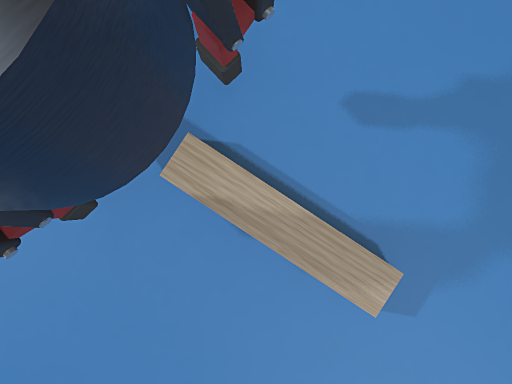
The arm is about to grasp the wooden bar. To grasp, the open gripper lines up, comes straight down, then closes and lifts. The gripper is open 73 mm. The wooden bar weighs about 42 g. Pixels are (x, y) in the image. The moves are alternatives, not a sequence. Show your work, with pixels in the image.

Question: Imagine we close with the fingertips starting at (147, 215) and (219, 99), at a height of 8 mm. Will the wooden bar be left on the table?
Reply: Way in: clear.
The fingers overlap it by 13 mm from their tips.
Width at the pads: 26 mm
Once gripped, the pads press on it head-on.
Weight: about 42 g
Center of mass: (280, 223), 62 mm horizontally from the middle of where it's gripped
The pads can hold that.
Answer: No.

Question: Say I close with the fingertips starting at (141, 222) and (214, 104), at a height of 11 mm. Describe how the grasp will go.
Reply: Way in: clear.
The fingers overlap it by 10 mm from their tips.
Width at the pads: 25 mm
Once gripped, the pads press on it head-on.
Weight: about 42 g
Center of mass: (280, 223), 62 mm horizontally from the middle of where it's gripped
The pads can hold that.
Answer: It's held firmly, and lifts cleanly.

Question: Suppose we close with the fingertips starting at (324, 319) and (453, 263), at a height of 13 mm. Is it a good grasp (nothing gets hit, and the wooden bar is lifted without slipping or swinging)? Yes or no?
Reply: Way in: clear.
The fingers overlap it by 7 mm from their tips.
They meet a corner or a slope.
That's too steep for friction to hold.
Answer: No
